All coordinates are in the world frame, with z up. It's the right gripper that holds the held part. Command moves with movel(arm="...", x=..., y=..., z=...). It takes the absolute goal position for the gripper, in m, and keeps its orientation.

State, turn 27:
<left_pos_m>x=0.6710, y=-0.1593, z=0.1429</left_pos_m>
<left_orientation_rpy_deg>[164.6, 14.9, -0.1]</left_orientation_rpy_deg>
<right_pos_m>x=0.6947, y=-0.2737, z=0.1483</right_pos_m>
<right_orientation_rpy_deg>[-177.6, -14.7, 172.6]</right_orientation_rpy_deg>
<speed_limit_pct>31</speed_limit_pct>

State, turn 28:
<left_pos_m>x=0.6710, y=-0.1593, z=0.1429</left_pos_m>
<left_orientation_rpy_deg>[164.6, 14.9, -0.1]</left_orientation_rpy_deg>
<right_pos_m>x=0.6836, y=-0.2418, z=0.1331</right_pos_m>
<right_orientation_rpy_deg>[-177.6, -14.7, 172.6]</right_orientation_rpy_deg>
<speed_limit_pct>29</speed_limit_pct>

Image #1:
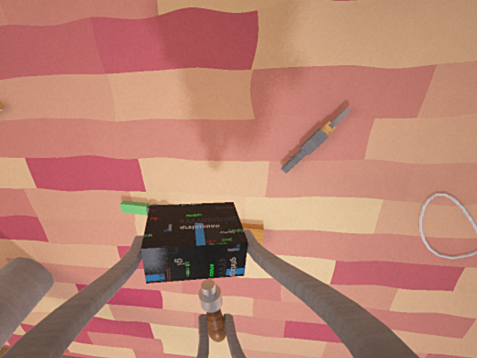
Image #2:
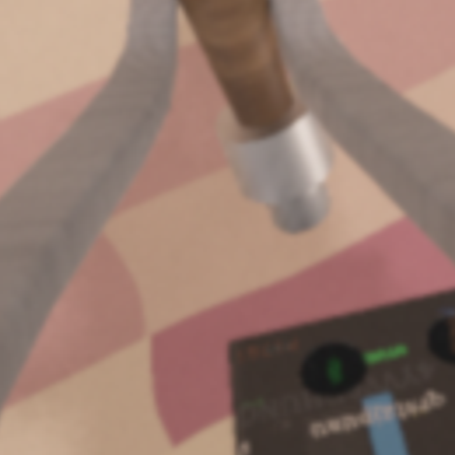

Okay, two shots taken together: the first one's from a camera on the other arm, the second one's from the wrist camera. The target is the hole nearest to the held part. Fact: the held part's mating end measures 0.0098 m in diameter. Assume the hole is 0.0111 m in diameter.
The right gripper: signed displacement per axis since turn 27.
x=-0.0111, y=0.0319, z=-0.0152
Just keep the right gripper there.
movel(arm="right", x=0.6836, y=-0.2418, z=0.1331)
